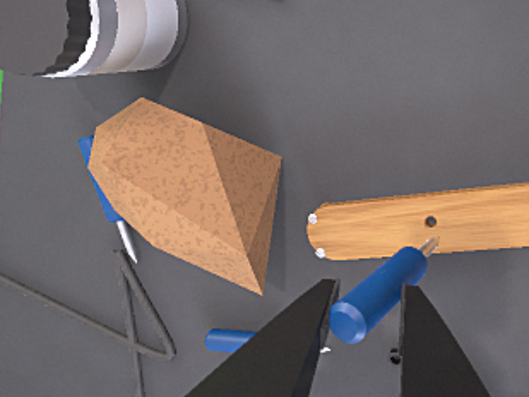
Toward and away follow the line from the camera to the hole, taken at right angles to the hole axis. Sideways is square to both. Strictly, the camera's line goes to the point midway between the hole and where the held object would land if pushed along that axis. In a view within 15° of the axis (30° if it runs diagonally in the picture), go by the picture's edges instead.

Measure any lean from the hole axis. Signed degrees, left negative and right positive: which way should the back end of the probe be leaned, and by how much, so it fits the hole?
+11°
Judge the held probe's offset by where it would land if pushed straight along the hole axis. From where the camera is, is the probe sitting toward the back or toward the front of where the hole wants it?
front
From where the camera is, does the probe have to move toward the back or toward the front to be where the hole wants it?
back
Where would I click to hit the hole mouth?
(430, 222)
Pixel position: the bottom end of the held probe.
(439, 237)
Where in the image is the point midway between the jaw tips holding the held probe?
(370, 289)
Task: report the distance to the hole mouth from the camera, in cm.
25.8 cm
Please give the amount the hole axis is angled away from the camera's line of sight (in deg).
22
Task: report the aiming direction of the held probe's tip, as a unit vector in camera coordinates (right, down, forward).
[0.42, -0.24, 0.87]
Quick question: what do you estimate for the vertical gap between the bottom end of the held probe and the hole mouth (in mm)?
28.0
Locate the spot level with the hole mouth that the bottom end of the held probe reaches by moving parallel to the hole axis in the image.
(447, 216)
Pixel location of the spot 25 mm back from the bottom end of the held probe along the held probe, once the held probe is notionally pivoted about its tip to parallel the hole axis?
(429, 260)
